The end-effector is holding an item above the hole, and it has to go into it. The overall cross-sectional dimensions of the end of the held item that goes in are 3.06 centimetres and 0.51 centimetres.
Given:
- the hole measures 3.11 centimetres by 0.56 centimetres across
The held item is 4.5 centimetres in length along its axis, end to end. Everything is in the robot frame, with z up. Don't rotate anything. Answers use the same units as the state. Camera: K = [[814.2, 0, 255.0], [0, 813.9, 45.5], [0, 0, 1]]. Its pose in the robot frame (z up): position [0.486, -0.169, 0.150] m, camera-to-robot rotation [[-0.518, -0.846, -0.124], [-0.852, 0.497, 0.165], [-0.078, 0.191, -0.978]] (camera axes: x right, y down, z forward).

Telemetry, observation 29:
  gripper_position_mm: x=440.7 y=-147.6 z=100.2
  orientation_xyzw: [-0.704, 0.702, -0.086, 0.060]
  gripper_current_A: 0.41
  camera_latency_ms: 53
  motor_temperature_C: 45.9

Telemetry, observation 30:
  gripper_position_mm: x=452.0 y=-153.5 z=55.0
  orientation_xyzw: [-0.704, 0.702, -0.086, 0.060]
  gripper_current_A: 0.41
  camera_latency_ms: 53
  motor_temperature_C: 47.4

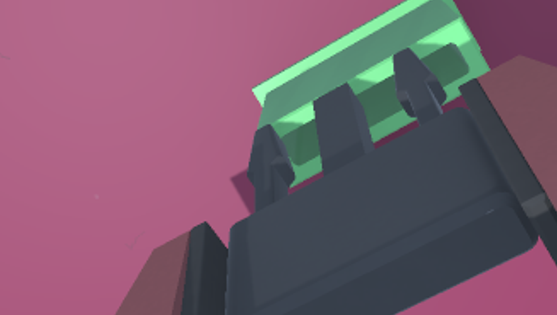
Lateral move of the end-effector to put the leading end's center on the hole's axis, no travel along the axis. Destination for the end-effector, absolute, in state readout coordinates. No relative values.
x=448.6 y=-157.9 z=55.0

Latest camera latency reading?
53 ms
